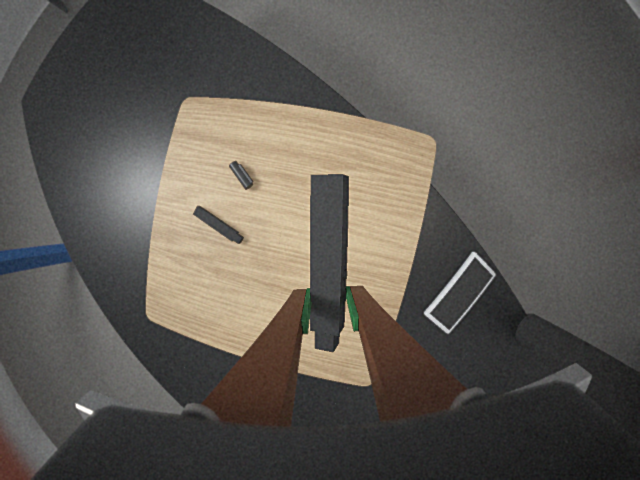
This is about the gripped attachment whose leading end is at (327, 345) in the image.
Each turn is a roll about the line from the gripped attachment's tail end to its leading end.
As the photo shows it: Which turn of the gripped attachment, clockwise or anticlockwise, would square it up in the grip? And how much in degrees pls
20° anticlockwise
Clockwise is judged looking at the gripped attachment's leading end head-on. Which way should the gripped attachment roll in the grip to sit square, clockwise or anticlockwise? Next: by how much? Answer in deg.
20° clockwise
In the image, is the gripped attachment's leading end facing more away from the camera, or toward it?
away
